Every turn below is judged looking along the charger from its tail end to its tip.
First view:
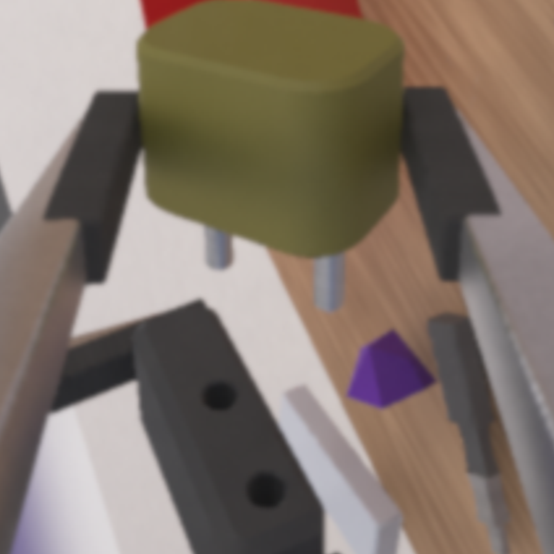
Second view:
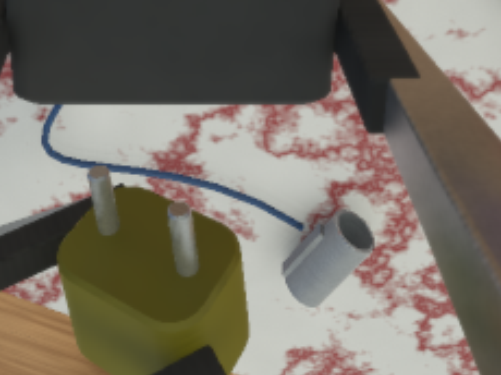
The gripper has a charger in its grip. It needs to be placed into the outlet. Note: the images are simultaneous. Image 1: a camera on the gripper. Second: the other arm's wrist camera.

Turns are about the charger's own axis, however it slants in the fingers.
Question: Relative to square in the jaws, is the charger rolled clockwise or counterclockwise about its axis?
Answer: Clockwise
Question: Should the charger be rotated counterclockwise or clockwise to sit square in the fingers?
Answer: Counterclockwise
